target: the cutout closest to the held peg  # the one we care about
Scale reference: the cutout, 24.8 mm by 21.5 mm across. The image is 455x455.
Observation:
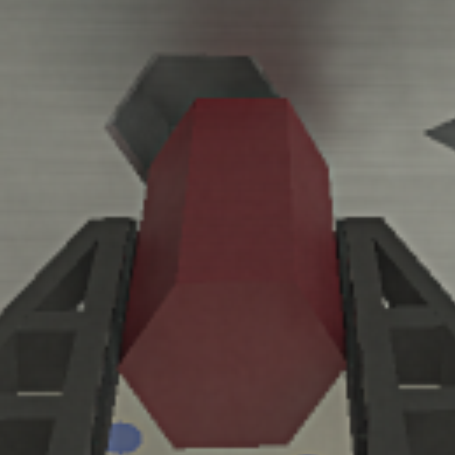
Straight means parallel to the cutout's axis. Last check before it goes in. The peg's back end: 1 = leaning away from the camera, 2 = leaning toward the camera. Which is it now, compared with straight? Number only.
2

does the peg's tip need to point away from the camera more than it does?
no

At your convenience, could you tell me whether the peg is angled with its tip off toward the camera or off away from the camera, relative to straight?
Away

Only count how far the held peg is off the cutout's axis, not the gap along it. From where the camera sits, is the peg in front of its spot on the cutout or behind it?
behind

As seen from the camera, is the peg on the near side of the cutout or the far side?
far

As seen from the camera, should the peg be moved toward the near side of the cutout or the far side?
near

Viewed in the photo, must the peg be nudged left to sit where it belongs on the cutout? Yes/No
Yes
